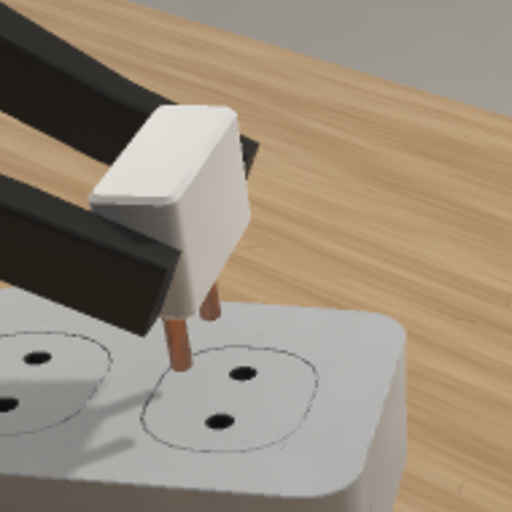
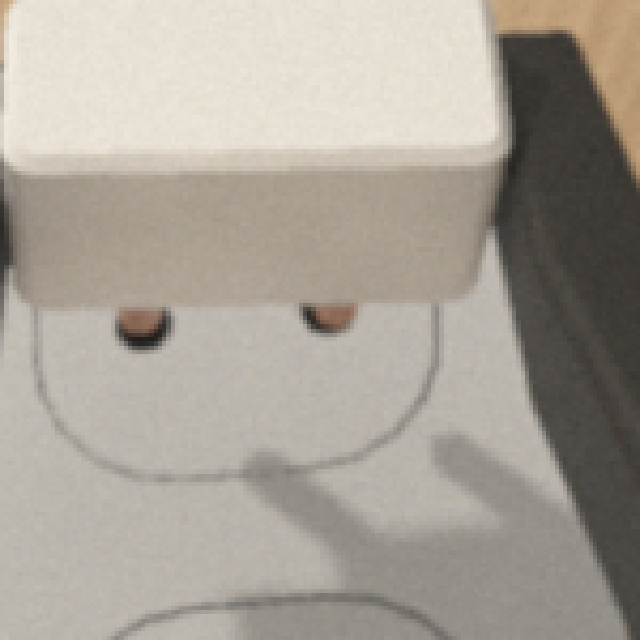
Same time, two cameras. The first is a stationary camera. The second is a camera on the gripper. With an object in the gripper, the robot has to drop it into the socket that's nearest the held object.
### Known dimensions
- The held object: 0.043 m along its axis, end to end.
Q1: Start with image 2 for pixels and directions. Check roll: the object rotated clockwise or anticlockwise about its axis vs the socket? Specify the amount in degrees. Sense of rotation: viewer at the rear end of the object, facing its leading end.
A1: 2.3 degrees clockwise
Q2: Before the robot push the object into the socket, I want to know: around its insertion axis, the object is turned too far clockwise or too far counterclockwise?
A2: Too far clockwise
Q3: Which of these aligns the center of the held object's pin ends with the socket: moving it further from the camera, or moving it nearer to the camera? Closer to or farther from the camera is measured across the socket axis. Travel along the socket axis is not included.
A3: further
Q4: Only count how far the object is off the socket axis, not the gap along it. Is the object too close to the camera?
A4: Yes.
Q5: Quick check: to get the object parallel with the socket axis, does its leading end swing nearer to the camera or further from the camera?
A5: nearer
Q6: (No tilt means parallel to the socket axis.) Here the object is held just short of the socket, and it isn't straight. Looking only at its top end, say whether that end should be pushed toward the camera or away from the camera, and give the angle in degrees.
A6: Away from the camera, 3.1°
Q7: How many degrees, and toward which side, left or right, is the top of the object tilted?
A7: 3.3 degrees, right
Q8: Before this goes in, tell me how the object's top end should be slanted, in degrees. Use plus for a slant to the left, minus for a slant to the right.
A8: +3.3°
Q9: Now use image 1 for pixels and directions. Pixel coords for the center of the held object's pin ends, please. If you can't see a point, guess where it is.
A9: [197, 341]
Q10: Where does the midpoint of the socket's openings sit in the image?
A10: [231, 396]
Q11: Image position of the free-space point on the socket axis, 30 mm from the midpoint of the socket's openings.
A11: [222, 266]
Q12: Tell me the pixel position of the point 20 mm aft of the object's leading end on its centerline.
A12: [182, 255]
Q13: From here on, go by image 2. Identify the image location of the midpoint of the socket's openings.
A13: [236, 316]
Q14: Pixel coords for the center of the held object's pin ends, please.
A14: [238, 311]
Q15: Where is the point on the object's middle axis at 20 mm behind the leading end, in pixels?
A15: [245, 208]
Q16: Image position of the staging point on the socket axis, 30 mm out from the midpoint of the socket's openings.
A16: [226, 152]
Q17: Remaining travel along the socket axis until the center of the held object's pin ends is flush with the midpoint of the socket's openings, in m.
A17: 0.013 m
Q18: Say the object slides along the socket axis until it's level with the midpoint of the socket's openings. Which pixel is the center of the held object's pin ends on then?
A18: [241, 375]
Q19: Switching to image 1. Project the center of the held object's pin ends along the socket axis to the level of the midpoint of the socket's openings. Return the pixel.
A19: [201, 394]
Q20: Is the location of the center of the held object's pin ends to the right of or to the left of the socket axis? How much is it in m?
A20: 0.006 m left
